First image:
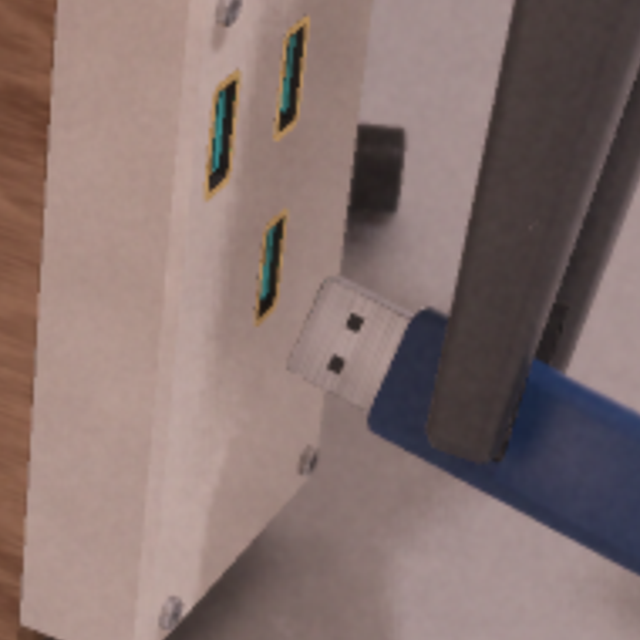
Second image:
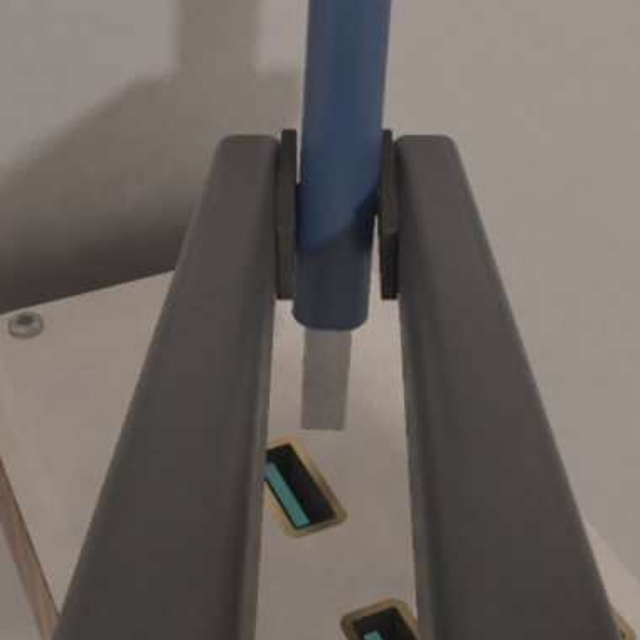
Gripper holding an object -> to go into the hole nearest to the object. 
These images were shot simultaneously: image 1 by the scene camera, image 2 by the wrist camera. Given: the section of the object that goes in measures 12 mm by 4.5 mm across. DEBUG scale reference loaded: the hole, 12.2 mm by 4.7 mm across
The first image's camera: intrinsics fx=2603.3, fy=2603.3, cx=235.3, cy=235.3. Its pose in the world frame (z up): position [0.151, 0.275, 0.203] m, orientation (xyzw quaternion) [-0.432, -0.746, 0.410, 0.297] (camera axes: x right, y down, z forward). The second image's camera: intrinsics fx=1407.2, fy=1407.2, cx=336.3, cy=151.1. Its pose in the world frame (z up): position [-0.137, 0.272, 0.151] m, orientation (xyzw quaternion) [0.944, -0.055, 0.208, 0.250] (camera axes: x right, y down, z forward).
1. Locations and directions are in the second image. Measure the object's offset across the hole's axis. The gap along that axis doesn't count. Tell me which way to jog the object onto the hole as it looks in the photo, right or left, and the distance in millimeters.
Left, 3 millimeters

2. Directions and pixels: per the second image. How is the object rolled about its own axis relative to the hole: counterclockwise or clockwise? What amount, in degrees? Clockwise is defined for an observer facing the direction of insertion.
Clockwise, 25°

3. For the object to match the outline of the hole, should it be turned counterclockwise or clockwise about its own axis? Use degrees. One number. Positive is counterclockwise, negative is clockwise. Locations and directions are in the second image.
25

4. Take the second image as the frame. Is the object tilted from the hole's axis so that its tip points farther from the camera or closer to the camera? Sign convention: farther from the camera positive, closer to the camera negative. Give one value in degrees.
-8

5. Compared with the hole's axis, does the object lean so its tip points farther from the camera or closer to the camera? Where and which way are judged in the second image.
Closer

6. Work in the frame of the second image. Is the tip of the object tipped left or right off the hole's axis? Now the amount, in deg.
Left, 4°

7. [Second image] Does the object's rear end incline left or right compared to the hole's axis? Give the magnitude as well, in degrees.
Right, 4°

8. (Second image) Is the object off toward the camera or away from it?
away

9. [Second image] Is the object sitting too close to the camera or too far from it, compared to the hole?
Too far

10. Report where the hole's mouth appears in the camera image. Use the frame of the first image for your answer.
(270, 267)

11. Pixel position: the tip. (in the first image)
(312, 321)

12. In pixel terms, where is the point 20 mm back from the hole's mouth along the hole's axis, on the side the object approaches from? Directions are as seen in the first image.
(425, 318)

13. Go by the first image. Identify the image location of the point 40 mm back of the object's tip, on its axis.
(613, 480)

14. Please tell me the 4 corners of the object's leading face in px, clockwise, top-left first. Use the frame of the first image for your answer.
(325, 275), (340, 275), (299, 367), (283, 368)

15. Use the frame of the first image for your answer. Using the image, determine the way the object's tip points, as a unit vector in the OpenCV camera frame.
[-0.82, -0.42, 0.39]

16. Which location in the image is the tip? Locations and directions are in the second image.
(323, 399)

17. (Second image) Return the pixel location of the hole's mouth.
(292, 485)

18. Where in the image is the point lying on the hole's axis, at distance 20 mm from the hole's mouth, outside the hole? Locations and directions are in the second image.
(288, 328)

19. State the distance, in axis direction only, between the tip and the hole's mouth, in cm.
0.8 cm

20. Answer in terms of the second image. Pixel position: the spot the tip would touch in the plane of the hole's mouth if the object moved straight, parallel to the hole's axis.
(323, 458)

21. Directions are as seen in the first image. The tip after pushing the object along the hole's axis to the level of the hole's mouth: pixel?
(251, 301)
